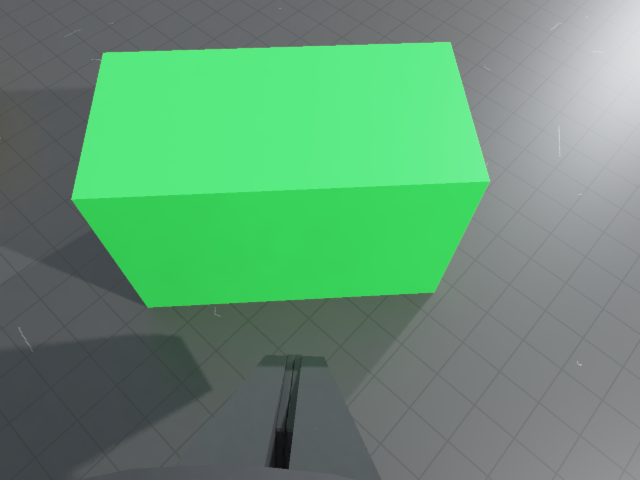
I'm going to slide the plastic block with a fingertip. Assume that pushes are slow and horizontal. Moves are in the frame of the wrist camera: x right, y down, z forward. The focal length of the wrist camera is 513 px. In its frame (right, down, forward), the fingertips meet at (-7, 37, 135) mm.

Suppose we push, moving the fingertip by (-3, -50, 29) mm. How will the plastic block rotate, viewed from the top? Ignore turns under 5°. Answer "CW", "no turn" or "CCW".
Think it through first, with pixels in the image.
The push goes from (294, 381) to (289, 200).
In the image, it goes mostly up.
The center of mass is at (286, 185).
The push's line passes through the center of mass.
Pushing up, through the center of mass, slides it with almost no turn.
Answer: no turn

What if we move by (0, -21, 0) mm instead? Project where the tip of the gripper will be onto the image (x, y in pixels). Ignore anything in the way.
(294, 301)

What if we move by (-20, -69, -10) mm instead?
(211, 111)
